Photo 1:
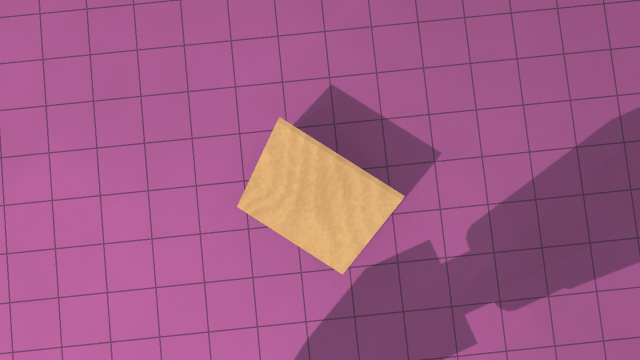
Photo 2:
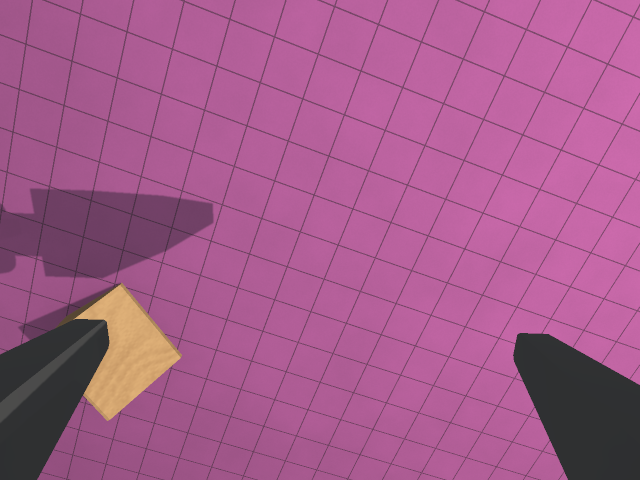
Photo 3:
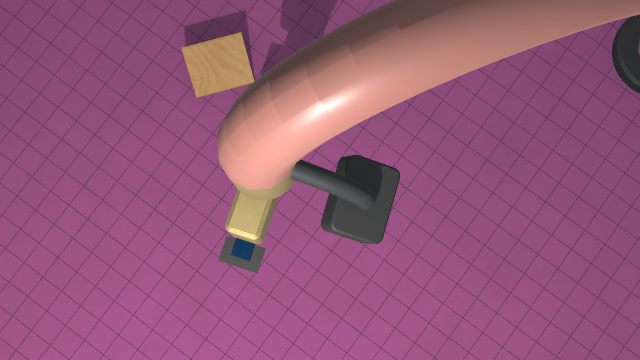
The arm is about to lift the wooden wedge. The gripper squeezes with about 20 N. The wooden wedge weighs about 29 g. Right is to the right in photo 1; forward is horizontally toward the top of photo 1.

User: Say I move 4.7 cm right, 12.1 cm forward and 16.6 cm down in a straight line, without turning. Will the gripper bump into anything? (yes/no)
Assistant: yes
